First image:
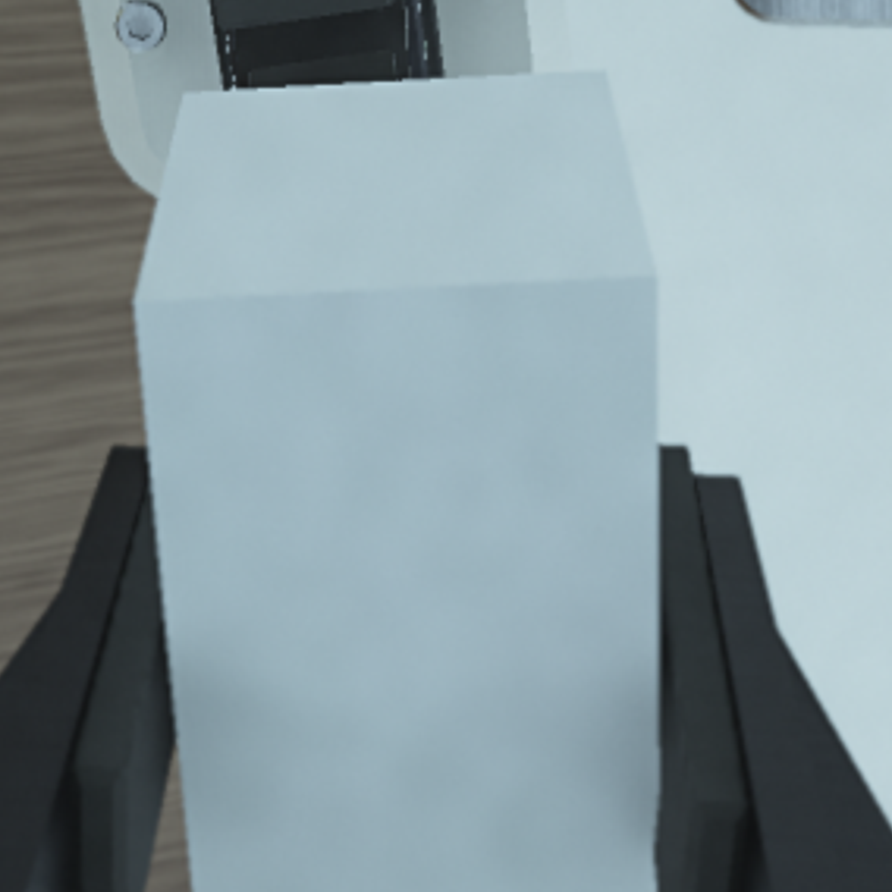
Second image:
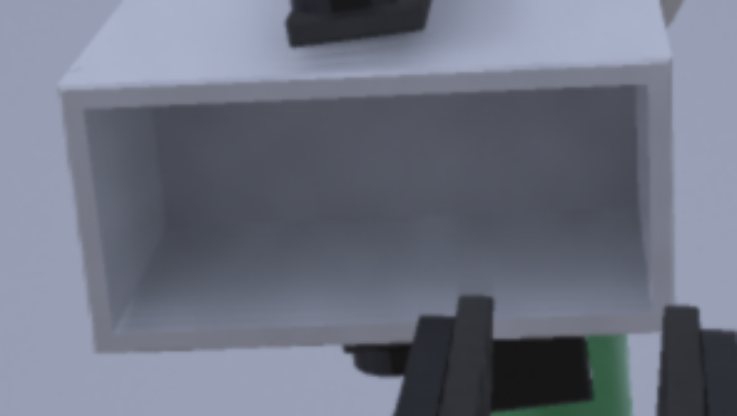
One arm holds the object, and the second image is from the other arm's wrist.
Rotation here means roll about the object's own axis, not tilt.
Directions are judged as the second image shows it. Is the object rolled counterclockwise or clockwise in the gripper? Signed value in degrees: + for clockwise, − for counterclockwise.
5
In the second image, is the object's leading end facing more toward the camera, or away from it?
Toward
